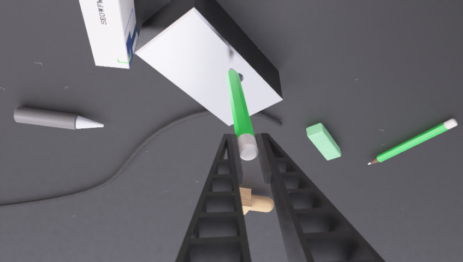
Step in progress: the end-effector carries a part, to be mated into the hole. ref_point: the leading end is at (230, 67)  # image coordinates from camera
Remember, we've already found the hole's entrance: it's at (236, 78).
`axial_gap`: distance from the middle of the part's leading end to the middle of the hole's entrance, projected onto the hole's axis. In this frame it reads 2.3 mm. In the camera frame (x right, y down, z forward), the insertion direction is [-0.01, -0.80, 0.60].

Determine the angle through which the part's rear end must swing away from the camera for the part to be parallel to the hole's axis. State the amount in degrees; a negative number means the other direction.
22
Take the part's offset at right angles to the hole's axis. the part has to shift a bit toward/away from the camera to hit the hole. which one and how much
away, 11 mm
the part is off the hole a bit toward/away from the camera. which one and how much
toward, 11 mm
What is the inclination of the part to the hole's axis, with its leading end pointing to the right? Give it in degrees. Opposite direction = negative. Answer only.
-4
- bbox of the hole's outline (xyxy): [229, 72, 243, 83]
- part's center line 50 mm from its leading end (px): (238, 103)
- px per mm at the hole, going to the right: 1.5
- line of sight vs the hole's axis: 44 deg
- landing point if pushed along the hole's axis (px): (230, 64)
